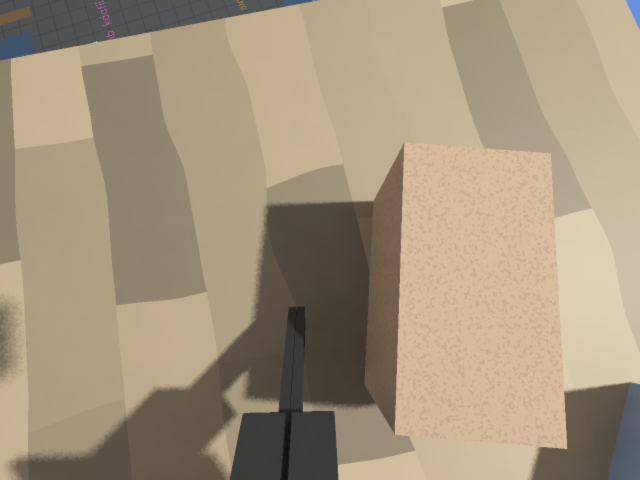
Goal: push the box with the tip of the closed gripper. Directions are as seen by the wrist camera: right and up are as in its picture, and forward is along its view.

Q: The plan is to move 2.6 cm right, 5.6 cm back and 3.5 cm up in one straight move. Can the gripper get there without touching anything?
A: Yes

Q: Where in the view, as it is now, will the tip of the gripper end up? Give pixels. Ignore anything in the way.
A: (366, 244)

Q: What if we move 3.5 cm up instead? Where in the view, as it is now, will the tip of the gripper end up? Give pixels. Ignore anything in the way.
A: (297, 243)

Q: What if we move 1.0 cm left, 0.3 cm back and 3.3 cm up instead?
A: (276, 245)
